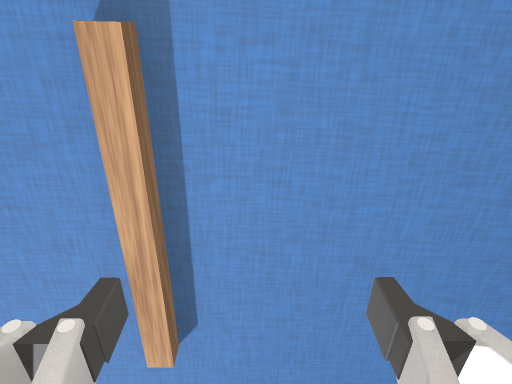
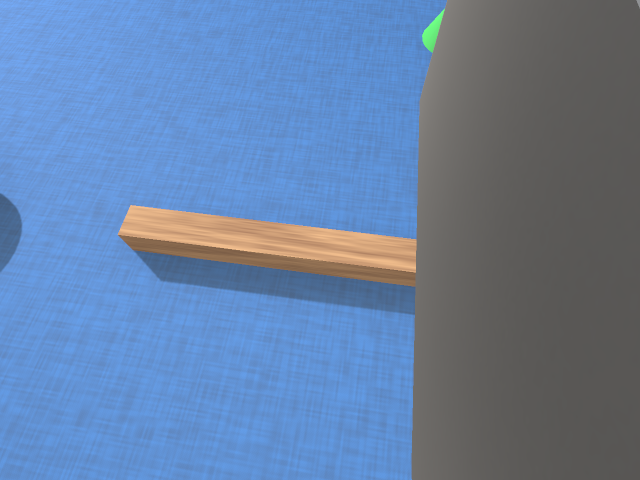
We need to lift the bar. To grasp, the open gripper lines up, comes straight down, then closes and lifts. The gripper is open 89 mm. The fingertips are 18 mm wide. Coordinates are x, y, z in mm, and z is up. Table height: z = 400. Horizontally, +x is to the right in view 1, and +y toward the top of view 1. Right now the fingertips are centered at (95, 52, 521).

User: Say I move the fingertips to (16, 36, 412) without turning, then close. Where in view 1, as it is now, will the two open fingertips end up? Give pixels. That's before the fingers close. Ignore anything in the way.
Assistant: (68, 193) and (199, 193)

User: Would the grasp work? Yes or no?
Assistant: Yes
